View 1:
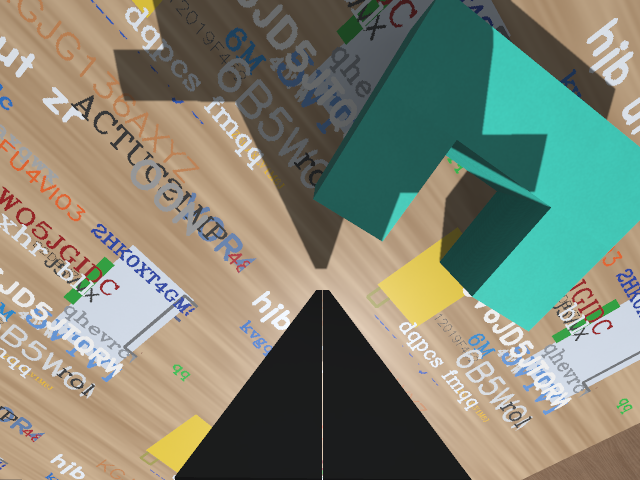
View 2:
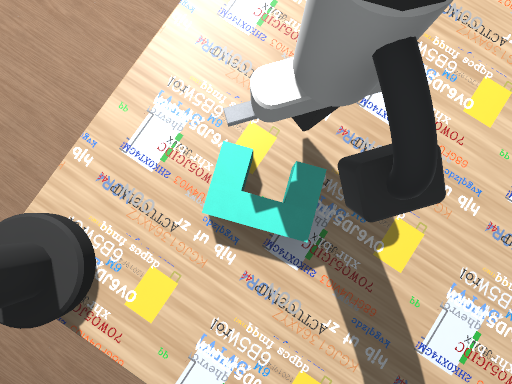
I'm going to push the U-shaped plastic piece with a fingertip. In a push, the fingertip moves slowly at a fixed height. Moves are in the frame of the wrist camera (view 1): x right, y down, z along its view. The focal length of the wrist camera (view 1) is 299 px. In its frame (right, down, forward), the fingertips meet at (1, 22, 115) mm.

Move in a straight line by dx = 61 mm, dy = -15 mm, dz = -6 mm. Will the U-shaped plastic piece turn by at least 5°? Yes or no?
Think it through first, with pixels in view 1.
The push goes from (322, 298) to (491, 259).
In view 1, it goes mostly right.
The center of mass is at (478, 172). Projected to the push's height, it's at (474, 171).
The push's line passes below the center of mass.
Pushing right, below the center of mass, turns it counterclockwise.
Answer: Yes
